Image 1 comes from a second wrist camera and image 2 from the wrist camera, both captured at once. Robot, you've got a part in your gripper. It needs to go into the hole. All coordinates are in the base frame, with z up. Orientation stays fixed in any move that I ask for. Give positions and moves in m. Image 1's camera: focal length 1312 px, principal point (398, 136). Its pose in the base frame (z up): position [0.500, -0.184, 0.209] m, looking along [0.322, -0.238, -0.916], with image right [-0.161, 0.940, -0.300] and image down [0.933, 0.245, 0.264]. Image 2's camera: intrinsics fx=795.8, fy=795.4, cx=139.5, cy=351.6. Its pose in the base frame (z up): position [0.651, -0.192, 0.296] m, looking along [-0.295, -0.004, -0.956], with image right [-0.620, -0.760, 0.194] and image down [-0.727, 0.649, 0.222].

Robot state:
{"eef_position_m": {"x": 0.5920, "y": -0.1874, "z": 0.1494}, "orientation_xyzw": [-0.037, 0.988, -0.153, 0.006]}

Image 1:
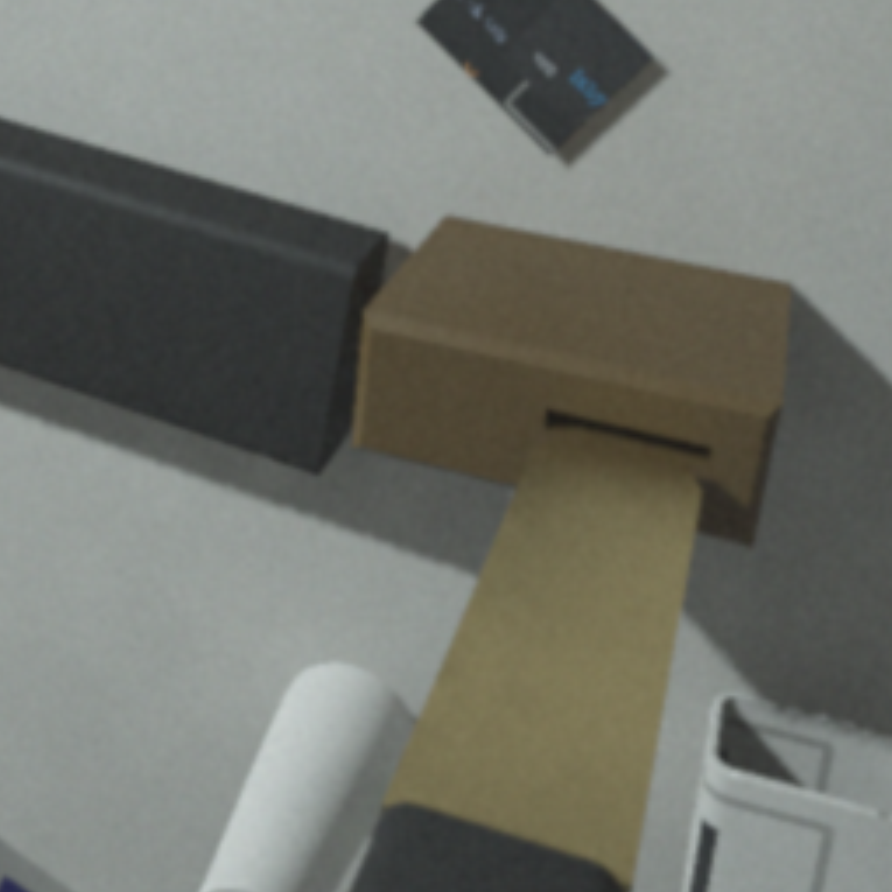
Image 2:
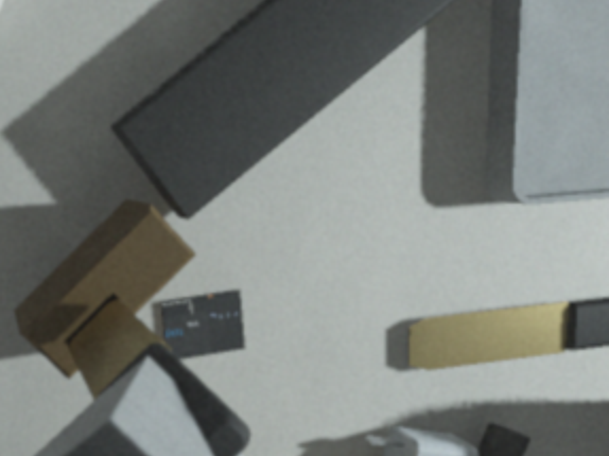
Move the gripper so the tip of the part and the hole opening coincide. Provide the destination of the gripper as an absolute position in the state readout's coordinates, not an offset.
{"x": 0.5919, "y": -0.1875, "z": 0.1465}
